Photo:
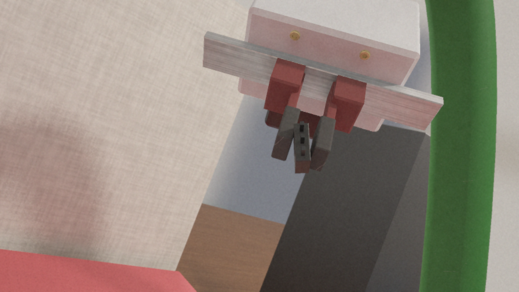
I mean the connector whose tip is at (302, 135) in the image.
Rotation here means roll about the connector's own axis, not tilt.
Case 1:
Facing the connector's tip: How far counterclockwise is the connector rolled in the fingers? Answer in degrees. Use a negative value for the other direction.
18
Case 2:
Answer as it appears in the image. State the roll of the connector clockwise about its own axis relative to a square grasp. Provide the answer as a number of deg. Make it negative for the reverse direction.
-18
